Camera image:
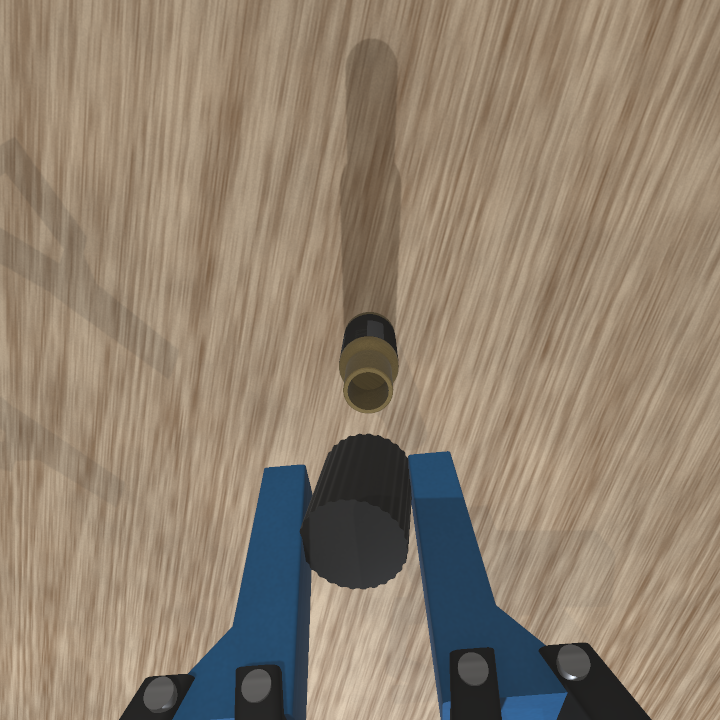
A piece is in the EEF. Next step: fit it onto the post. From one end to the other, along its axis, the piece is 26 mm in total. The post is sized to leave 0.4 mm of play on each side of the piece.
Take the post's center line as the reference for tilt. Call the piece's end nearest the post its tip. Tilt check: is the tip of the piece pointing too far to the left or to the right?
right
